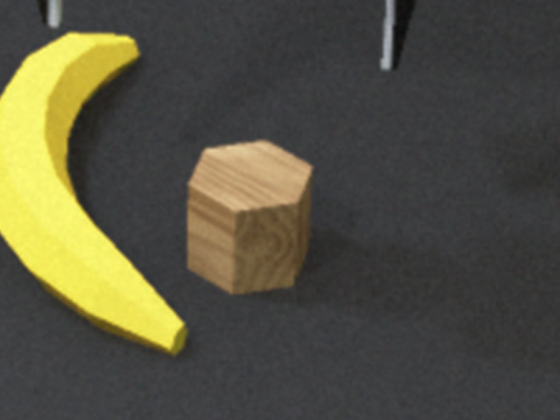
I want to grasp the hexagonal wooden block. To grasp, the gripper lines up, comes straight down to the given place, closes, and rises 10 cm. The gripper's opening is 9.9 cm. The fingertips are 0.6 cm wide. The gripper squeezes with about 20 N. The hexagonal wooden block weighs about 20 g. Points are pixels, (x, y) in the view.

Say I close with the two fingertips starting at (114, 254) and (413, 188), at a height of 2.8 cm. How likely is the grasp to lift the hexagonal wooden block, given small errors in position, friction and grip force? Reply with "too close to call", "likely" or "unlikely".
too close to call
